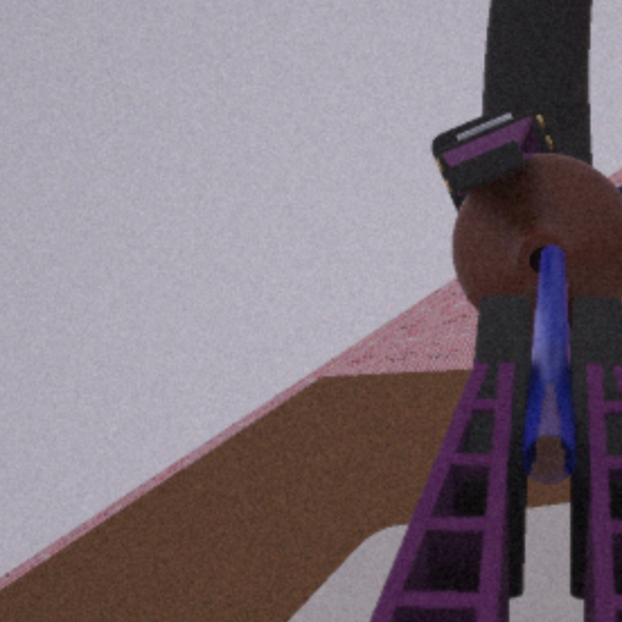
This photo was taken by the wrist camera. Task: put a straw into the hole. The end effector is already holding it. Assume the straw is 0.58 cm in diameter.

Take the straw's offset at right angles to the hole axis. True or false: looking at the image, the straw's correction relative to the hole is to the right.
False
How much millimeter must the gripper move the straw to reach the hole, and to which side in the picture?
2.6 mm to the left
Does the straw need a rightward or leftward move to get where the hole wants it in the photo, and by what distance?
Leftward, 2.6 mm
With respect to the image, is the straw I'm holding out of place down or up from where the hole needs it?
up
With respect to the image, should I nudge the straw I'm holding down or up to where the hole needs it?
down
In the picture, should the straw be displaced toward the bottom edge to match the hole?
Yes
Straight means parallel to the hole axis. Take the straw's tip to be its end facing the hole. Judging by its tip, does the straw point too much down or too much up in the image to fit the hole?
up
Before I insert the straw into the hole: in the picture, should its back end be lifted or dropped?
Lifted
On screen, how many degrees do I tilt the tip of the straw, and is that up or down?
5°, down
